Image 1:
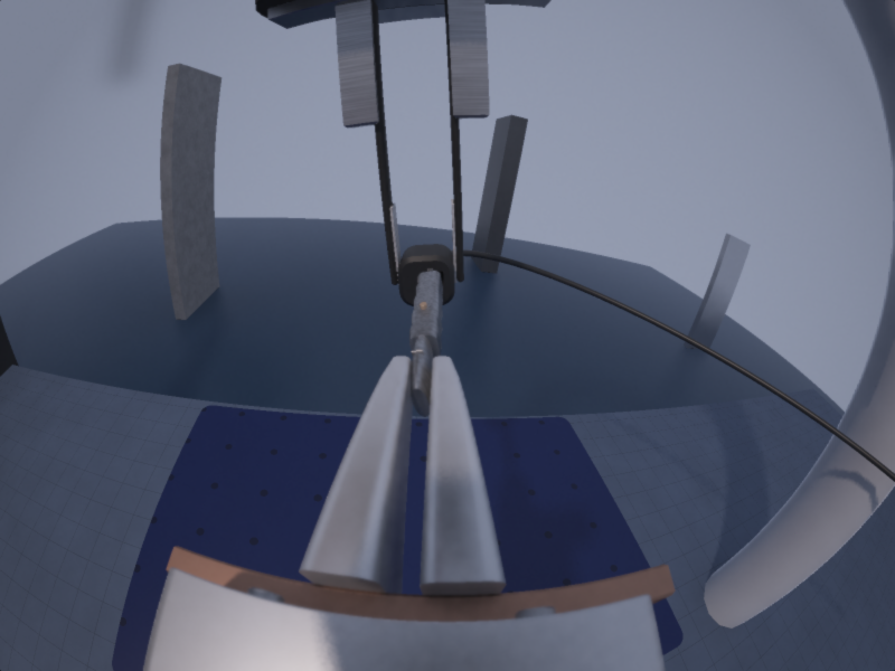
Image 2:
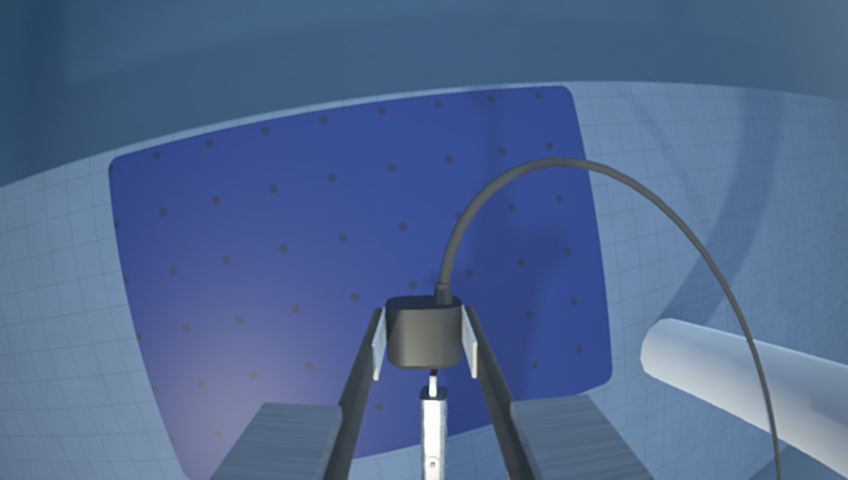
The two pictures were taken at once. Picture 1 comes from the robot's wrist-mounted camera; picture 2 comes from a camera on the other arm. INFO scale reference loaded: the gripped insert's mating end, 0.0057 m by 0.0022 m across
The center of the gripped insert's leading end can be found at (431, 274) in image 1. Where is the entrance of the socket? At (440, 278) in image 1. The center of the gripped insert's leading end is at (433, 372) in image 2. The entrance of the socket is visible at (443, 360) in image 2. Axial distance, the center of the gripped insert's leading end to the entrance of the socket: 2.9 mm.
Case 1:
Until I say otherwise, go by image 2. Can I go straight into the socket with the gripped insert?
No. Swing the gripped insert's back end 6 deg closer to the camera, pivoting on its leading end. Turn it 7 deg clockwise, as seen from its back end. Move the gripped insert 3.3 mm right and 3.0 mm farther from the camera. Then slide it straight in.
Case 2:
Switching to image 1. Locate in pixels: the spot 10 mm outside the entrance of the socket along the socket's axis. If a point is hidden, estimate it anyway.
(440, 287)
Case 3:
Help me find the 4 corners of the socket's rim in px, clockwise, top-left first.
(436, 271), (443, 271), (443, 284), (437, 285)
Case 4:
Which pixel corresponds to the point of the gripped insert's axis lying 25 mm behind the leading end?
(428, 307)
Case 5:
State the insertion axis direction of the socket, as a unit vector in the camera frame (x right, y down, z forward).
[0.00, -0.51, 0.86]
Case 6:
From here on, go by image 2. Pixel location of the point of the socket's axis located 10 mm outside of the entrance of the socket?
(444, 388)
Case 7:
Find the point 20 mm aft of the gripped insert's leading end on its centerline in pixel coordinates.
(433, 424)
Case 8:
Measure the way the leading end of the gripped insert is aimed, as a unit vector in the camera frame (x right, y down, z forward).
[-0.02, -0.99, -0.16]
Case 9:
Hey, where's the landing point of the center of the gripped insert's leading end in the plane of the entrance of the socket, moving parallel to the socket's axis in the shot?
(433, 363)
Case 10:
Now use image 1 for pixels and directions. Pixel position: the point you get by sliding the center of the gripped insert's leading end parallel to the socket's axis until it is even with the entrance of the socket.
(431, 272)
